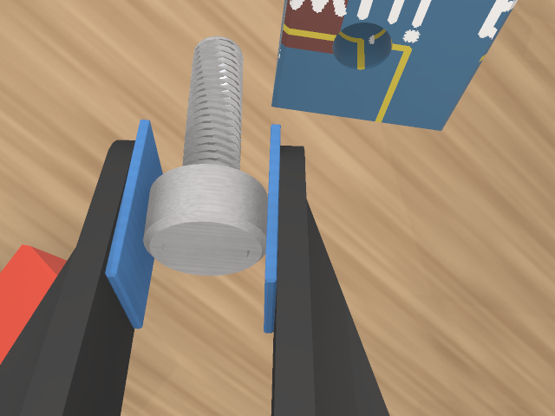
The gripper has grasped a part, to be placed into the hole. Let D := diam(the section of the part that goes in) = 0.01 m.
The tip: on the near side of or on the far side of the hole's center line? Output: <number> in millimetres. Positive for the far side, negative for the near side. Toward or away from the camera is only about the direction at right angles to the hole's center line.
+5.2
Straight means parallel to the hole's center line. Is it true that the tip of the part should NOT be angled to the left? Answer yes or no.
yes
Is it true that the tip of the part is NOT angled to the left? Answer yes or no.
no
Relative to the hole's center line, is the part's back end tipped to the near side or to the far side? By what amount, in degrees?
near side, 1°
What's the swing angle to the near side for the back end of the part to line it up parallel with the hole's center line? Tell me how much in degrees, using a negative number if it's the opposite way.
-1
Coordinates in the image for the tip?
[218, 55]
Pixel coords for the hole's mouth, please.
[362, 47]
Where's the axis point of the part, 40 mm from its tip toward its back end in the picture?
[207, 228]
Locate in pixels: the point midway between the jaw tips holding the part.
[214, 158]
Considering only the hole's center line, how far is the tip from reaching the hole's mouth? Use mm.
0.6 mm
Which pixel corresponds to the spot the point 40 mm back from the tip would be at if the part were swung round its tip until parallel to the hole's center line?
[181, 229]
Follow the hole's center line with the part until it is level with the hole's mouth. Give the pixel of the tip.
[218, 53]
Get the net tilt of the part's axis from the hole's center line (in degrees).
6°
